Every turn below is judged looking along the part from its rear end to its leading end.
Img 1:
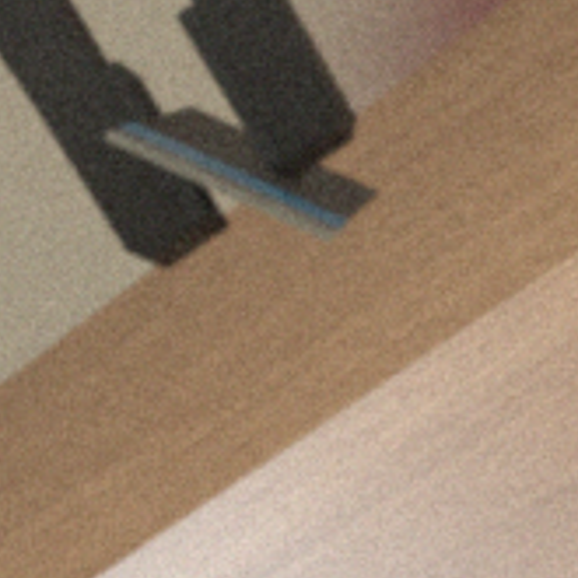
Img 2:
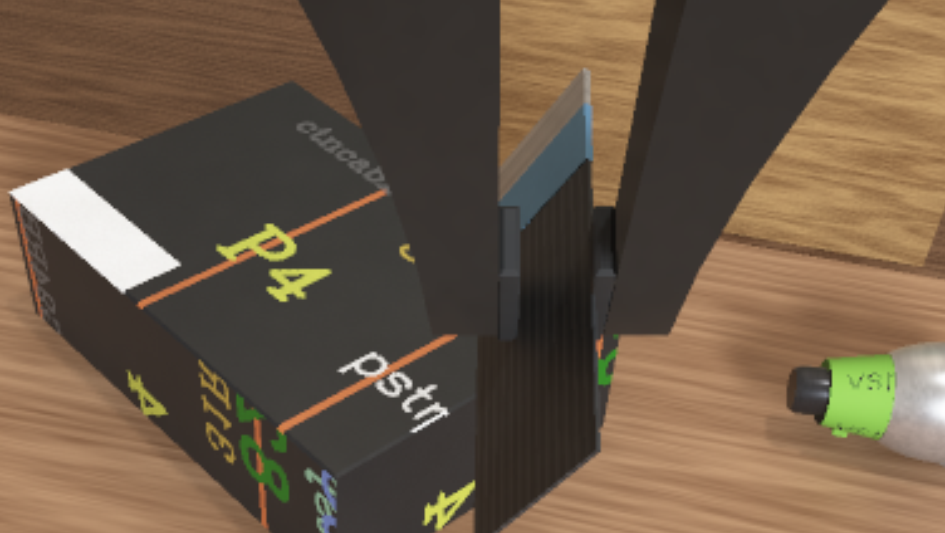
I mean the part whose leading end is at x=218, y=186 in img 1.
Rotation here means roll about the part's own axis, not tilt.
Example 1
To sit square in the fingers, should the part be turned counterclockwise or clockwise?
Counterclockwise
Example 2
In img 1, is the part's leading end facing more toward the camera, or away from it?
Toward
